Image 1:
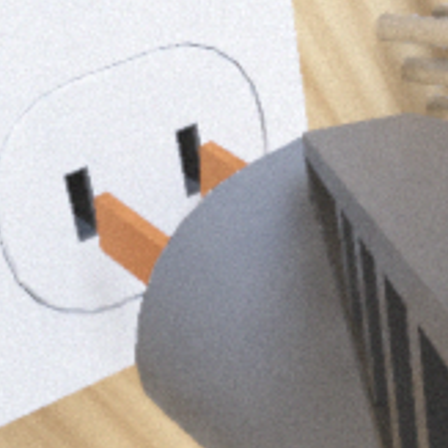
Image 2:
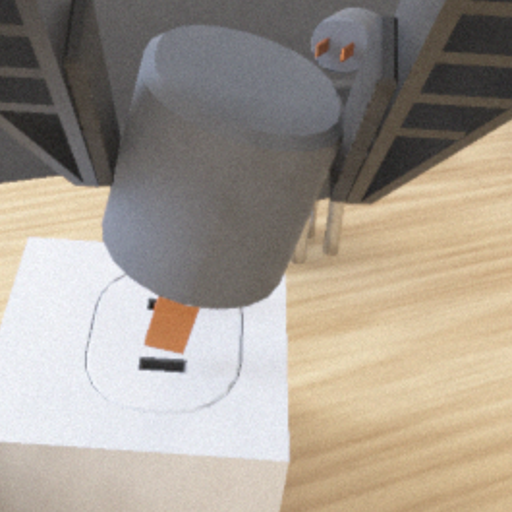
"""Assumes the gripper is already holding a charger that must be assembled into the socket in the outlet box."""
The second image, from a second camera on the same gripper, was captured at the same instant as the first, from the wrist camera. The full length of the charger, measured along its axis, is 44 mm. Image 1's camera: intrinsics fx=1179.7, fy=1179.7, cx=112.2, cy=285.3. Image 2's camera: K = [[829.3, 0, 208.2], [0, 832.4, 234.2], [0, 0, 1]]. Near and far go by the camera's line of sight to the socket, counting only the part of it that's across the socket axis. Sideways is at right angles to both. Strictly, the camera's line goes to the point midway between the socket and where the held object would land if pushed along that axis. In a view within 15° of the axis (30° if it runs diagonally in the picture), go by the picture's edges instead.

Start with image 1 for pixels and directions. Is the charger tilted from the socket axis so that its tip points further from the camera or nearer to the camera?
nearer

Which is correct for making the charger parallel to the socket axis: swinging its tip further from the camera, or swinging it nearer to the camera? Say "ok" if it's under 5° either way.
further

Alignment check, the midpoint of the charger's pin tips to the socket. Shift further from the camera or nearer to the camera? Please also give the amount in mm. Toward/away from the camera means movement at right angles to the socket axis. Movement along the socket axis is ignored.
0.1 mm further

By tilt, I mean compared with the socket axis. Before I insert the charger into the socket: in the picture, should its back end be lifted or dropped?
Lifted

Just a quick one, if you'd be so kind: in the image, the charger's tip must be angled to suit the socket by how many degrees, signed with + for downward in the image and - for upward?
+4.1°
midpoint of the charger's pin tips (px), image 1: [153, 192]
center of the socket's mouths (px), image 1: [138, 182]
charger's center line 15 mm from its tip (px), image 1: [256, 265]
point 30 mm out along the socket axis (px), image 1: [320, 286]
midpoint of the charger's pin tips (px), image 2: [166, 320]
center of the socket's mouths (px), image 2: [166, 333]
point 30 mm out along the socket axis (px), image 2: [167, 191]
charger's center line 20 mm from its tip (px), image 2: [199, 222]
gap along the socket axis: 3.4 mm
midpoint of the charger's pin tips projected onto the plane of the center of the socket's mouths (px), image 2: [166, 334]
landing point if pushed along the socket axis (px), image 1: [137, 182]
